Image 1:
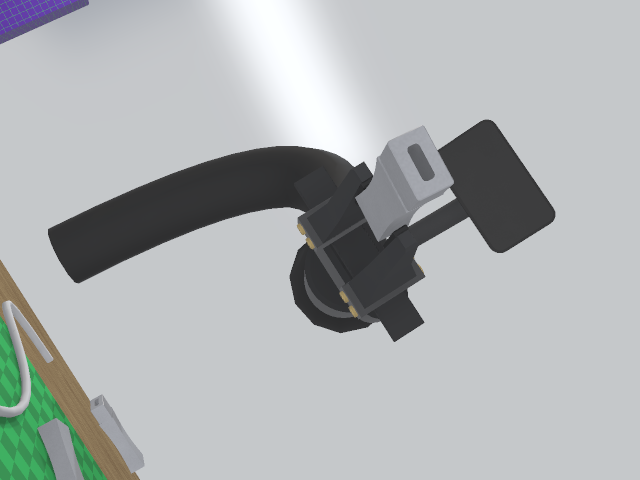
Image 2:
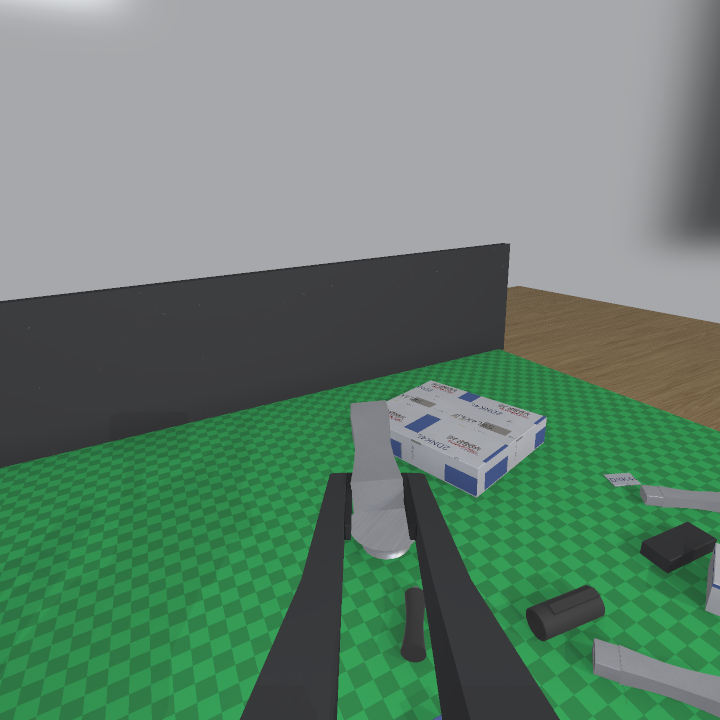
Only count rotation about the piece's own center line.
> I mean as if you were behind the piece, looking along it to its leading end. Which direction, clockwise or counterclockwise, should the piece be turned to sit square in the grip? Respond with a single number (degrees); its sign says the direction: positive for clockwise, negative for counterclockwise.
5
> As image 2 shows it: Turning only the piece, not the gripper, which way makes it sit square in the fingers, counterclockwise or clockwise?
clockwise
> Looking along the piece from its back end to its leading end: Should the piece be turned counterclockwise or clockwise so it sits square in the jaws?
clockwise
